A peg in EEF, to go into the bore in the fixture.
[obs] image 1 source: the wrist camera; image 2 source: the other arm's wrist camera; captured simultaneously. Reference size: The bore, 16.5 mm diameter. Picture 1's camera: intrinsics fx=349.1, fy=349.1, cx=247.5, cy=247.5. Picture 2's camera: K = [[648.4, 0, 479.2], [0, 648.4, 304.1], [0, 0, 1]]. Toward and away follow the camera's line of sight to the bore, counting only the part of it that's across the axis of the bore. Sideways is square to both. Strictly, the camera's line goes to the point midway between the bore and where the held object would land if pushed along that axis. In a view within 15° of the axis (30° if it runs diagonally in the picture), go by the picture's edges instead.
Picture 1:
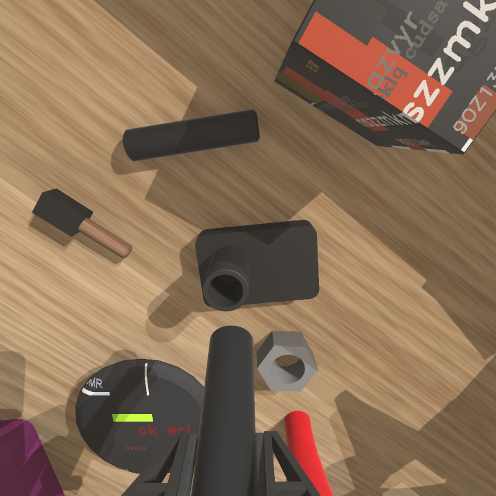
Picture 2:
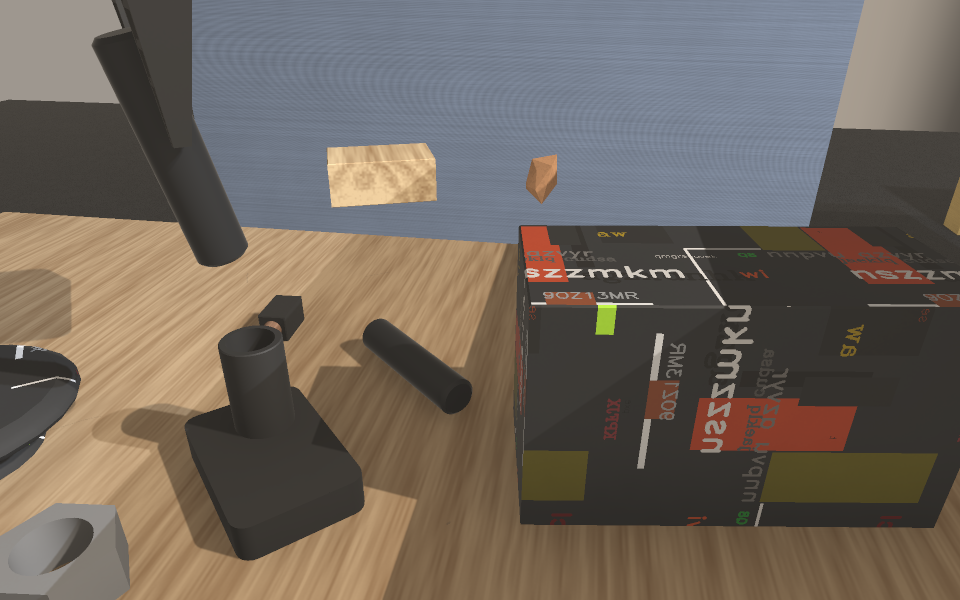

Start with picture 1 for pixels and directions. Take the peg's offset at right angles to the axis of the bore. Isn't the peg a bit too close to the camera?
No

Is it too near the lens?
No

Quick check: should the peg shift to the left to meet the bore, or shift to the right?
It should shift to the left.

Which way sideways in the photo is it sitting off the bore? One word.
right

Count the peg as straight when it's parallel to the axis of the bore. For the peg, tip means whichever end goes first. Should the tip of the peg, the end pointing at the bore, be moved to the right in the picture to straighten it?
Yes

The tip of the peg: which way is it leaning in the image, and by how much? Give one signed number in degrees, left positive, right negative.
2°

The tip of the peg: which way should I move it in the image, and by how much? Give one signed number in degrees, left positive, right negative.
-2°

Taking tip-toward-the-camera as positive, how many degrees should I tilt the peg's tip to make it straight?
-12 degrees

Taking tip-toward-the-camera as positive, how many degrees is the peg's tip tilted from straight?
12 degrees
